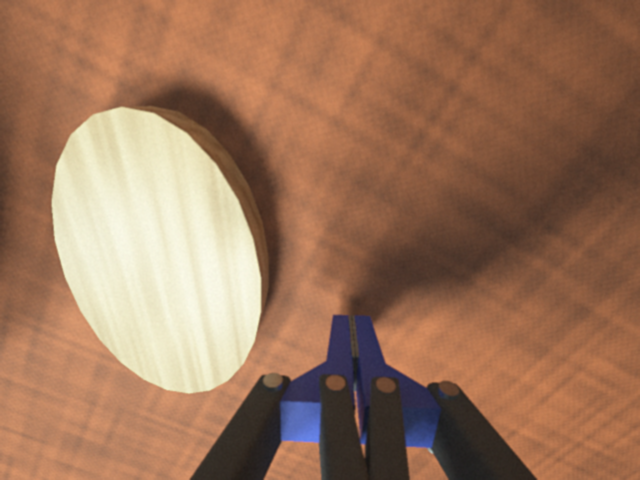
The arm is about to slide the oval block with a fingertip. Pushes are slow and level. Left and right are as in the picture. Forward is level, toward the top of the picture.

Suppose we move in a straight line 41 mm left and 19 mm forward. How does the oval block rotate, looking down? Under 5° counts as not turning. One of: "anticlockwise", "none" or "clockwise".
none

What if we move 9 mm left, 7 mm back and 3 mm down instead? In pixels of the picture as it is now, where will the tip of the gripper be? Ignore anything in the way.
[323, 342]
